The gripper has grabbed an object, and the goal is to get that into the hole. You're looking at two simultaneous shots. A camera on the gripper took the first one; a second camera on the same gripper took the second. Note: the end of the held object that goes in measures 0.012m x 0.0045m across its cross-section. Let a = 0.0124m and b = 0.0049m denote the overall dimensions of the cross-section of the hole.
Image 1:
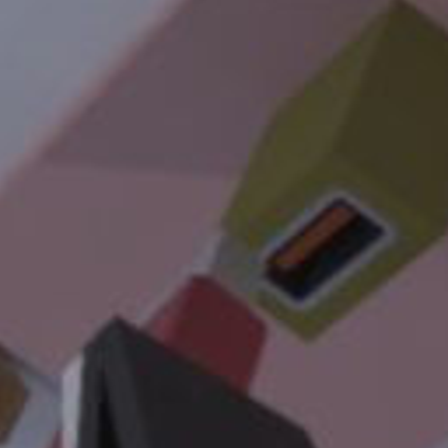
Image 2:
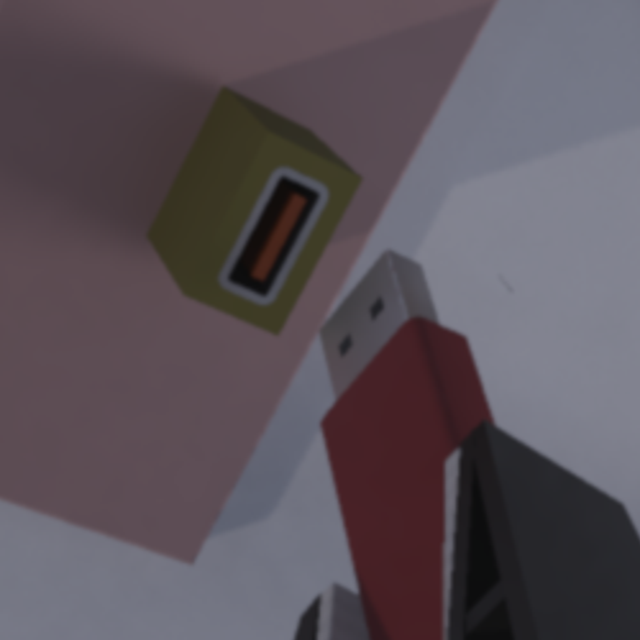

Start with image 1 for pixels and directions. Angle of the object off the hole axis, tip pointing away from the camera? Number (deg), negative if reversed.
21
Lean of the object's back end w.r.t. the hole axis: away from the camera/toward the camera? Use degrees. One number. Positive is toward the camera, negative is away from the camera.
21
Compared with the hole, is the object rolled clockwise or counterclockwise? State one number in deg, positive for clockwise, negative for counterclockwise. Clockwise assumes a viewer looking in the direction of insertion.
1
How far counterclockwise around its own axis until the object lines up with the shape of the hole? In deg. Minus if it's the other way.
1
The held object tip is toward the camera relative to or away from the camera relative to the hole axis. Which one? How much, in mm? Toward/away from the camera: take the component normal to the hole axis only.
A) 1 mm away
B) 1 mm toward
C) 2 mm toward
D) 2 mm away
C
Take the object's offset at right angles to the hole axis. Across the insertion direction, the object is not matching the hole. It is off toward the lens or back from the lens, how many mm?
Toward the lens, 2 mm.
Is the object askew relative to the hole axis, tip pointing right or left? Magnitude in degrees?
Left, 2°
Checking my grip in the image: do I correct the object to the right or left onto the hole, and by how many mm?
Right, 7 mm
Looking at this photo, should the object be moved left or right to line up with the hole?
It should be moved right.
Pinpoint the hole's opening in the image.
(318, 251)
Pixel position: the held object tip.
(196, 296)
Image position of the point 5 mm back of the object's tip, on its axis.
(185, 325)
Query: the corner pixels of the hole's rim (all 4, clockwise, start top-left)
(252, 270), (339, 195), (388, 231), (299, 304)
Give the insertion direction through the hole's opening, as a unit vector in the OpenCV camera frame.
[0.35, -0.70, 0.63]
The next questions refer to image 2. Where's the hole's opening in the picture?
(273, 236)
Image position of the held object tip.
(369, 297)
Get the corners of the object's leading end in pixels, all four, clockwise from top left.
(386, 246), (422, 263), (353, 345), (316, 330)
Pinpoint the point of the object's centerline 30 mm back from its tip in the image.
(430, 519)
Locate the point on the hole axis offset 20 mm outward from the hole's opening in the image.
(328, 302)
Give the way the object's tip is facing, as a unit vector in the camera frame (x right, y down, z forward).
[-0.21, -0.71, 0.67]
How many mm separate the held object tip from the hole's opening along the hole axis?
11 mm
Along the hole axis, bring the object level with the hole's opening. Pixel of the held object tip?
(336, 260)
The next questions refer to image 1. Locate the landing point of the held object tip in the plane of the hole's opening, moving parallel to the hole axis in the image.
(241, 200)
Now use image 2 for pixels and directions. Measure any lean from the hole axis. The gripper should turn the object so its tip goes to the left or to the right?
So the tip goes to the left.
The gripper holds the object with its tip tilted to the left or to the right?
The tip is tilted to the right.
